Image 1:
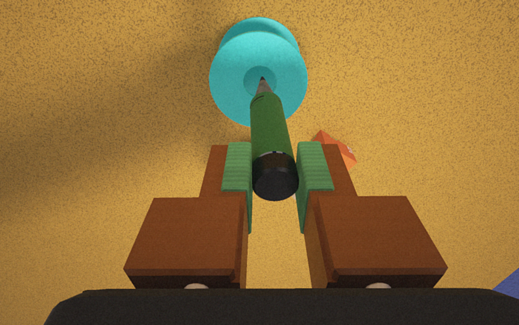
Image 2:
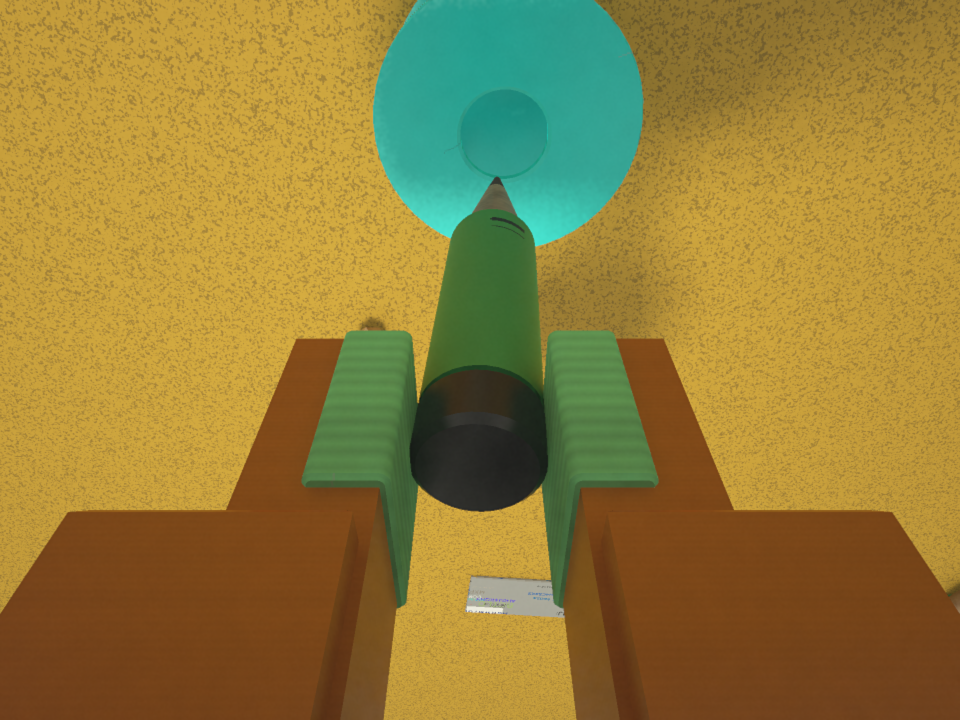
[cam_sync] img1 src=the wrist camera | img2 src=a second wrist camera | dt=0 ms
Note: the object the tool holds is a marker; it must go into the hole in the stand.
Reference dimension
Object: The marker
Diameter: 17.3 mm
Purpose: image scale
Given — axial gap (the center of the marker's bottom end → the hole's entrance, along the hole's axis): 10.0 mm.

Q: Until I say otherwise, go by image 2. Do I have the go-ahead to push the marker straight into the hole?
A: Not yet. Tilt the marker's rear end 3 degrees right, pivoting on its leading end. Move the marker 3 mm right and 7 mm towards the camera. Then push it straight in.
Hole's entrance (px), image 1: (259, 82)
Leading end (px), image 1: (262, 77)
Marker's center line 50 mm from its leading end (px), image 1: (267, 116)
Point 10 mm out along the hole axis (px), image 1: (259, 88)
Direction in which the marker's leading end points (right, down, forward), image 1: [-0.04, -0.64, 0.77]
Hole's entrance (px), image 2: (504, 137)
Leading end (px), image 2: (497, 179)
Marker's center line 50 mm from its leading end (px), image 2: (490, 274)
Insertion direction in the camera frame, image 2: [0.00, -0.61, 0.79]
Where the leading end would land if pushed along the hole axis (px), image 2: (496, 165)
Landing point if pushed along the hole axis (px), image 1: (262, 72)
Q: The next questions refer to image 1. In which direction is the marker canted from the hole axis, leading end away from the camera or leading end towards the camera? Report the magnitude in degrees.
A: Towards, 1 degree
